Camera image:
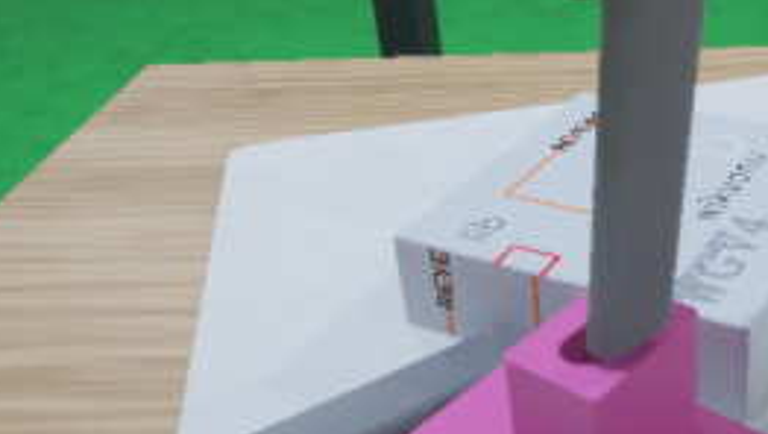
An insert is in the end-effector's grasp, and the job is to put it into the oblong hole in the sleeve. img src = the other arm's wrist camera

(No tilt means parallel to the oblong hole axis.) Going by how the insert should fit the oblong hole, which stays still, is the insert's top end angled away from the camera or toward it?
The top end is angled 6 degrees toward the camera.

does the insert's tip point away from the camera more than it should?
yes

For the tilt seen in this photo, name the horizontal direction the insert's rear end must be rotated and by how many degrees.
Left, 5°

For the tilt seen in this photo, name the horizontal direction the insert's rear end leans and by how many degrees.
Right, 5°

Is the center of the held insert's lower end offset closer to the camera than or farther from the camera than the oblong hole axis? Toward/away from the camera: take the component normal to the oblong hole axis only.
closer

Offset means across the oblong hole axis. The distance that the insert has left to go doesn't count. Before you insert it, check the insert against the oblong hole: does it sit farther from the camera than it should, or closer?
Closer

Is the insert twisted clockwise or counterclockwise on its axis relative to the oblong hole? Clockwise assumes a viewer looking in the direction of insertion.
clockwise
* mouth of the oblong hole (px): (603, 332)
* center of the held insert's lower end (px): (628, 331)
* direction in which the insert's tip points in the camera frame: [-0.04, 0.80, 0.59]
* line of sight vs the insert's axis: 48°
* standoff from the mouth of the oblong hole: 3.3 mm
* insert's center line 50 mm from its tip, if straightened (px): (620, 98)
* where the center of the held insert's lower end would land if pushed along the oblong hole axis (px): (629, 344)
